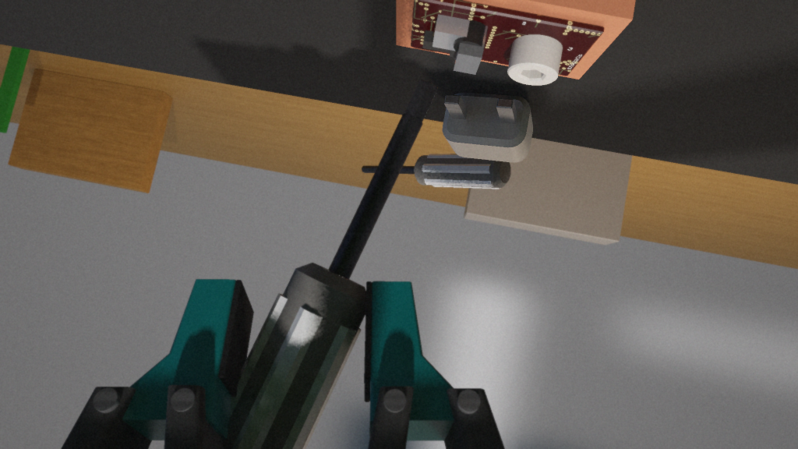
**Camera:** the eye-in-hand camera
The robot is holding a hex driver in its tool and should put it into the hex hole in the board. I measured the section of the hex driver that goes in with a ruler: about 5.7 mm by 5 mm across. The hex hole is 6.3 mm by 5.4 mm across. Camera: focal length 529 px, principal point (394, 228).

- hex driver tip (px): (429, 85)
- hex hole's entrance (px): (532, 75)
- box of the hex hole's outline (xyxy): [520, 70, 543, 80]
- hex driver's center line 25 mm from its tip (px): (387, 171)
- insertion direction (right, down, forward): [0.19, -0.98, 0.11]
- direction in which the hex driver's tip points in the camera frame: [0.42, -0.90, 0.10]
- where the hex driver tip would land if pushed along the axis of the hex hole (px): (434, 57)

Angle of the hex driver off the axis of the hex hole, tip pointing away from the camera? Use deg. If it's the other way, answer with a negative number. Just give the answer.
1

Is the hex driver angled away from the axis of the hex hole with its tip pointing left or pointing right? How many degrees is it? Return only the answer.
right, 14 deg
